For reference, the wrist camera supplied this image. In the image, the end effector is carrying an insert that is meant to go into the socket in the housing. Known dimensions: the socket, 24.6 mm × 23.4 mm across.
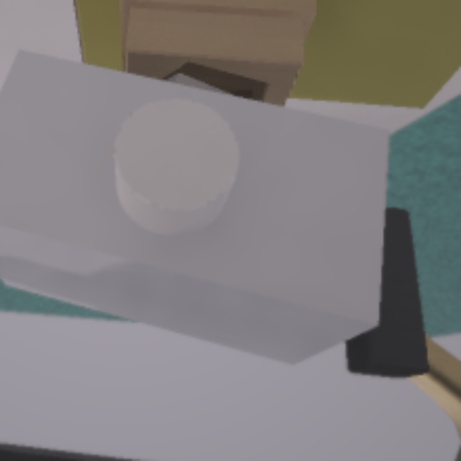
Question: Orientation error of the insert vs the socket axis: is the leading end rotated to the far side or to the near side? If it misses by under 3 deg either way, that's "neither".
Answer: neither
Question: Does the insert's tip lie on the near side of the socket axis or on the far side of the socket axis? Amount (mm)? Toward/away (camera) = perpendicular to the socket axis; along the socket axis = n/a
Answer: 0.4 mm to the far side
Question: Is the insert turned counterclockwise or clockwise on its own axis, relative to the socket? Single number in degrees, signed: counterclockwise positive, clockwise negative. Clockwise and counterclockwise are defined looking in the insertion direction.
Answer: -1
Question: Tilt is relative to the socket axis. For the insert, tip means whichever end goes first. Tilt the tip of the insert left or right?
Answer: Left
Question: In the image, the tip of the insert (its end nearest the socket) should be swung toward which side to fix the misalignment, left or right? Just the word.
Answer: left
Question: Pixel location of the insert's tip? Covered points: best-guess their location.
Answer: [193, 111]
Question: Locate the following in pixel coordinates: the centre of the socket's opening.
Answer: [204, 101]
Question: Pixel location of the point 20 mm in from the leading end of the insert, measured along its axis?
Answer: [170, 204]
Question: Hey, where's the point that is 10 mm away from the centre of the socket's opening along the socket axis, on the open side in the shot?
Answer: [202, 147]
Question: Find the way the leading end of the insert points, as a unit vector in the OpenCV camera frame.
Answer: [0.26, -0.85, 0.45]
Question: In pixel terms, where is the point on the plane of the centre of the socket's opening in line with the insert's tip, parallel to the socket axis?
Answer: [194, 102]
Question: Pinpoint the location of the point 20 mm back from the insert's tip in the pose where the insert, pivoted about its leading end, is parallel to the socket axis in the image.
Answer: [188, 208]
